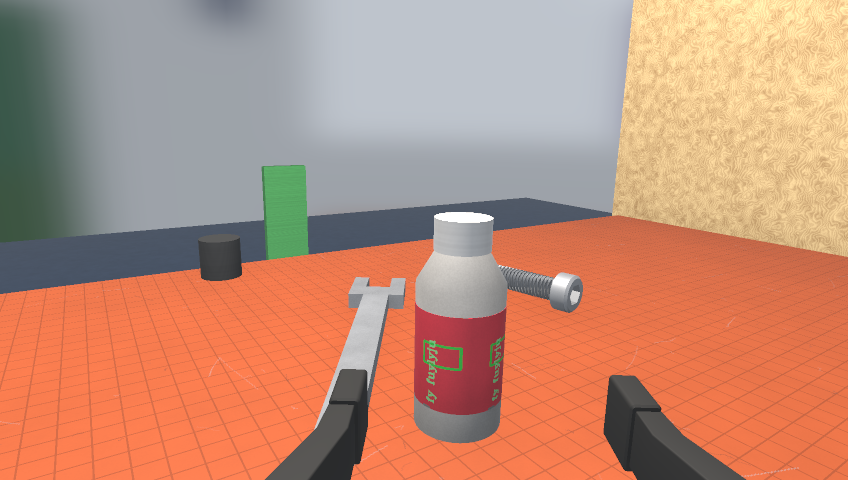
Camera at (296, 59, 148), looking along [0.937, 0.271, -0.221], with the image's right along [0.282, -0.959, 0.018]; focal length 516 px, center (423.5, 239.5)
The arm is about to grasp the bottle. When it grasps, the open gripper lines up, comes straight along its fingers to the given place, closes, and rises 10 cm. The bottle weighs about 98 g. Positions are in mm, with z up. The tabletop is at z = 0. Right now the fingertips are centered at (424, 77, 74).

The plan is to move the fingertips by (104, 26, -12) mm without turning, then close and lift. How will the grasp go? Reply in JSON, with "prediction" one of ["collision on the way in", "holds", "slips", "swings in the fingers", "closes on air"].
{"prediction": "holds"}

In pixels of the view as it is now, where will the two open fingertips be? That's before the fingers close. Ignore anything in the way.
(400, 306) and (535, 309)

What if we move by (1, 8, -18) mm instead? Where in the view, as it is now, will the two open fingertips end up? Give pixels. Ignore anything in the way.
(342, 449) and (568, 454)

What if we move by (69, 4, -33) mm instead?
(422, 386) and (579, 390)

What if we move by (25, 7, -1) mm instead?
(376, 360) and (577, 364)

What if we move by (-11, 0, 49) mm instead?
(348, 231) and (628, 236)
